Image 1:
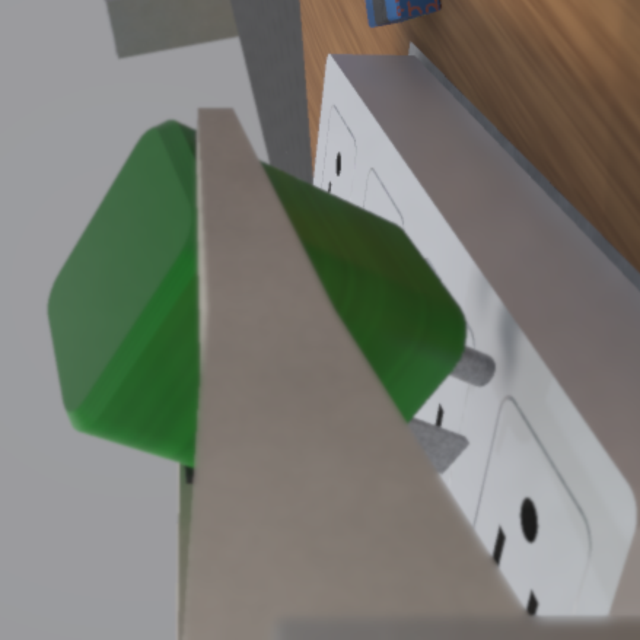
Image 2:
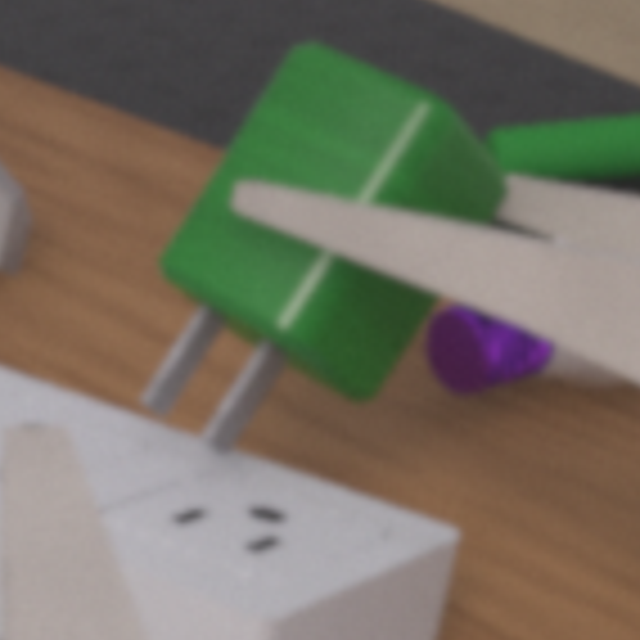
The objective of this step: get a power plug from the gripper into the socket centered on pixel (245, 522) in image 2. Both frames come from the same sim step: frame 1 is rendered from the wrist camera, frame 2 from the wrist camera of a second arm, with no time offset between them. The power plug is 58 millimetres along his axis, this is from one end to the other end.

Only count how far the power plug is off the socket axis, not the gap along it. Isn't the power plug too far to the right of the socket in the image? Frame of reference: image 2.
No
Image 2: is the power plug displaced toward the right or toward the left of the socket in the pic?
toward the left
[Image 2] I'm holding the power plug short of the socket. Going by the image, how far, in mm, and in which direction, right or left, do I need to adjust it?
9.4 mm, right
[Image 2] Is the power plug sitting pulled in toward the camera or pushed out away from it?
Pushed out away from the camera, 19.9 mm.
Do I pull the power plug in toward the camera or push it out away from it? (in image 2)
Pull it in toward the camera, 19.9 mm.
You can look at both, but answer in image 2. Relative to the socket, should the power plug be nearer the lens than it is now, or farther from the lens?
Nearer
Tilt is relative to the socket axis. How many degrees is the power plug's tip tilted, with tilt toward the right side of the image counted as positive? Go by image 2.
-23°
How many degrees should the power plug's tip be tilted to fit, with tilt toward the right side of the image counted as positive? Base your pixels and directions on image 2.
23°
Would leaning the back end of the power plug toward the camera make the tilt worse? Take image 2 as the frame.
No
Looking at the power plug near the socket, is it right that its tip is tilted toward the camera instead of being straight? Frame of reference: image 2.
Yes
